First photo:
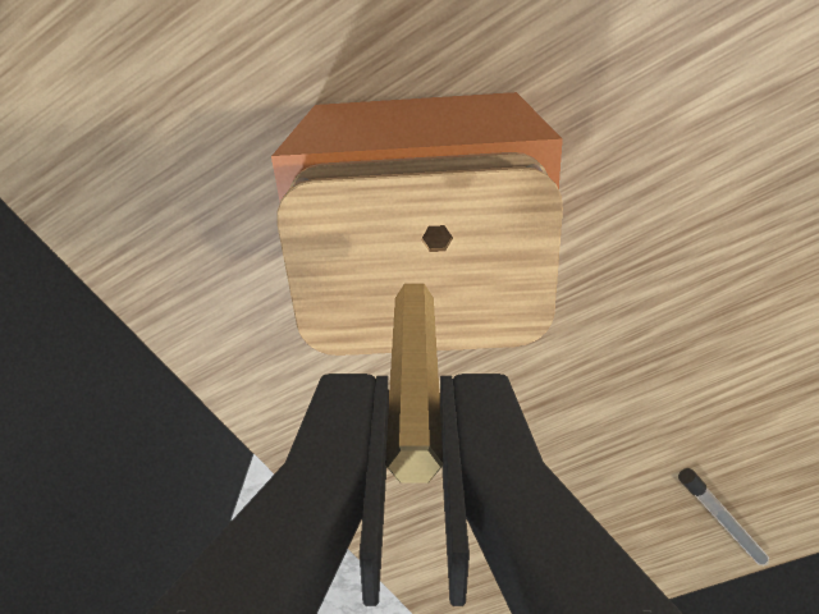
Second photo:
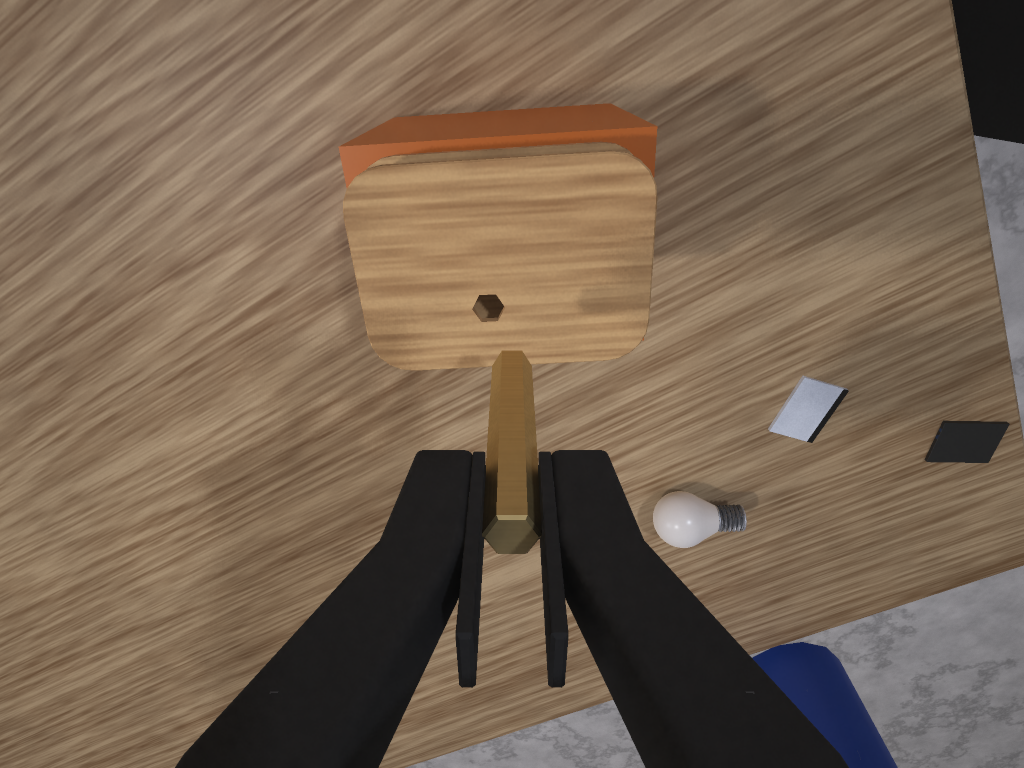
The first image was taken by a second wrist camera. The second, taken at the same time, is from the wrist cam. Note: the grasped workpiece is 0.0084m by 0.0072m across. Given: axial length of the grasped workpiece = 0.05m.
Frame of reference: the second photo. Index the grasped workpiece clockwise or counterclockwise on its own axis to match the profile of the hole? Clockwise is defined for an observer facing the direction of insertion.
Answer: counterclockwise
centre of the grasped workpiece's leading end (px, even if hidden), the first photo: [414, 296]
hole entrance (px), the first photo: [437, 238]
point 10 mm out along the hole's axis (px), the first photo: [438, 254]
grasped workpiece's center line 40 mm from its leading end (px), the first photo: [414, 420]
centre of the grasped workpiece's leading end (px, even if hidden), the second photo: [511, 364]
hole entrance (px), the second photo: [488, 308]
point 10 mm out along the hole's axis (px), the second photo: [487, 324]
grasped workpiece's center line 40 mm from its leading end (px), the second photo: [511, 489]
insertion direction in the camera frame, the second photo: [0.00, -0.50, 0.87]
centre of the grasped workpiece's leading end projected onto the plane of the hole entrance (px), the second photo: [511, 307]
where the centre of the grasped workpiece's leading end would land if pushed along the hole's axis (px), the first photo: [414, 239]
